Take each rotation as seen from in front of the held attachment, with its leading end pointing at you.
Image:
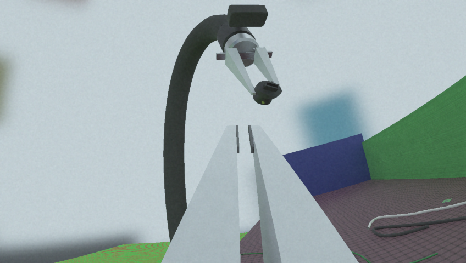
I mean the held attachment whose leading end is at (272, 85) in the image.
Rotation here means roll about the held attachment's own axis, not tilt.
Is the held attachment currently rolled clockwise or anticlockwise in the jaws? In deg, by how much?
18 deg clockwise

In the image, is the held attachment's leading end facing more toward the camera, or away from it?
toward
